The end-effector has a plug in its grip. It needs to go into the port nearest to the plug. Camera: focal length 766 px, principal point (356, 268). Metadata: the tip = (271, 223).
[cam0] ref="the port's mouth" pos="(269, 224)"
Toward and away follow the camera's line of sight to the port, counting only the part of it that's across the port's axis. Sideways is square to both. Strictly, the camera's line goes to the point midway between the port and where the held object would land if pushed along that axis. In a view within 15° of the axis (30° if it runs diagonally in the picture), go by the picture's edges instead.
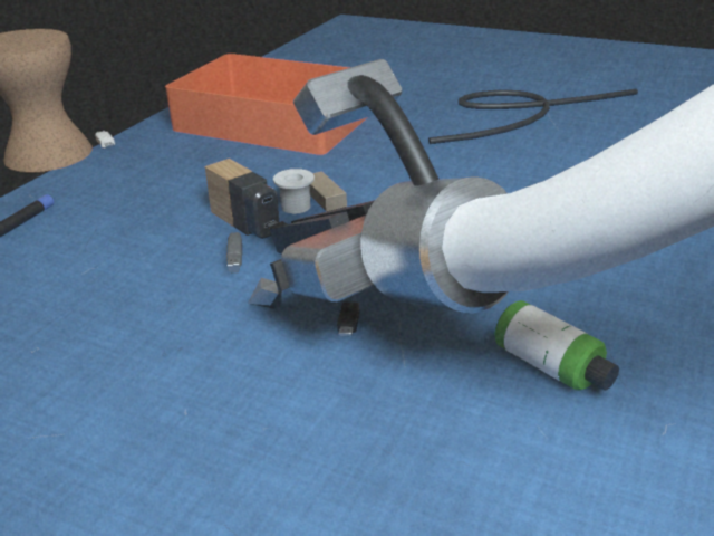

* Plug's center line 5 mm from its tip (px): (275, 226)
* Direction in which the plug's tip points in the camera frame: [-0.64, -0.40, 0.66]
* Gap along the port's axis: 0.2 mm
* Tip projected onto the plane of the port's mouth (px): (271, 223)
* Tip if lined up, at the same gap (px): (269, 224)
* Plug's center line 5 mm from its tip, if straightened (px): (275, 226)
